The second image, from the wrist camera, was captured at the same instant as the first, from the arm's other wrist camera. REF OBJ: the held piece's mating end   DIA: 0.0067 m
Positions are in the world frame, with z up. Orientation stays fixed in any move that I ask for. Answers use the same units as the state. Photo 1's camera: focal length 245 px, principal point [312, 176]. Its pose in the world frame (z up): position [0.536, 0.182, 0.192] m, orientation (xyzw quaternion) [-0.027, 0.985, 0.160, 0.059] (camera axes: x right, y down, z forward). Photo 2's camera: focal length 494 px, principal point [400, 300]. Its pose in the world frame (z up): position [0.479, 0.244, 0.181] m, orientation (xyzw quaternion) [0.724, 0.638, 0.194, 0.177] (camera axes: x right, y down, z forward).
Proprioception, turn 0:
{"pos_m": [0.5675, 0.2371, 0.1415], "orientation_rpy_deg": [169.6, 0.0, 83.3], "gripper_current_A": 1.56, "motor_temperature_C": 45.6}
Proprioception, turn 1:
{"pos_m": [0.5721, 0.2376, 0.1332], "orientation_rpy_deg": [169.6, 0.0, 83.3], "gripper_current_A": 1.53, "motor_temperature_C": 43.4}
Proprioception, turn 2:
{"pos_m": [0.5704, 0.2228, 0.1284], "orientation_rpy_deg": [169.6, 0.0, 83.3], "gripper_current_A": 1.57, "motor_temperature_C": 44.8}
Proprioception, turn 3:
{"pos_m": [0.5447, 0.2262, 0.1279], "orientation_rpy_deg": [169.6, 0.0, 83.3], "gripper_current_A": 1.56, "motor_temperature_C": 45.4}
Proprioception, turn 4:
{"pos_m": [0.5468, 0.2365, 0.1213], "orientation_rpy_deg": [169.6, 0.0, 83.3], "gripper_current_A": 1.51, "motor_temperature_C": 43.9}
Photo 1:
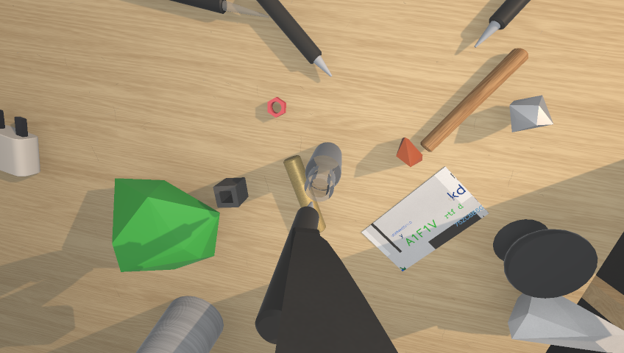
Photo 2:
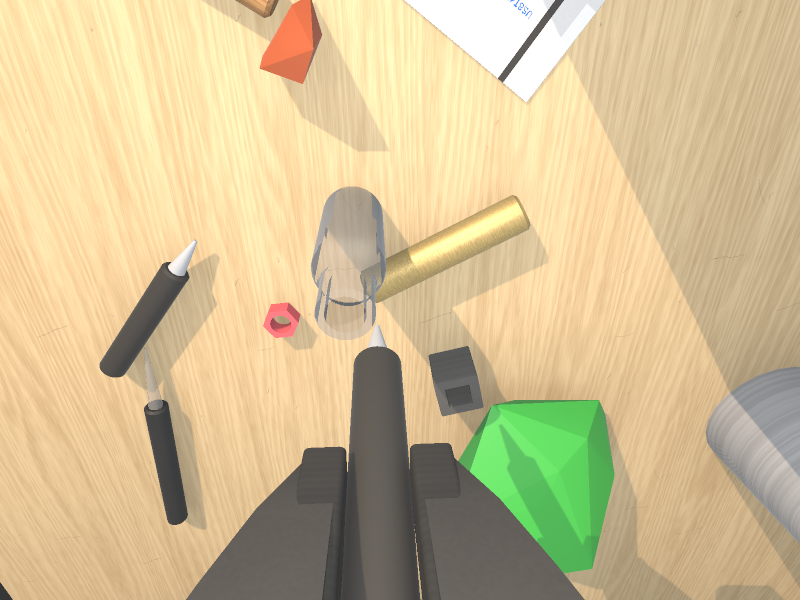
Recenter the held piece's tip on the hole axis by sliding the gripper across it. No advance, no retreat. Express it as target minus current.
[-0.0034, -0.0078, 0.0000]
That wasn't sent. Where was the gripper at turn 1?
[0.5721, 0.2376, 0.1332]
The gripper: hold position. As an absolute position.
[0.5468, 0.2365, 0.1213]
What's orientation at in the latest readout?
[169.6, 0.0, 83.3]
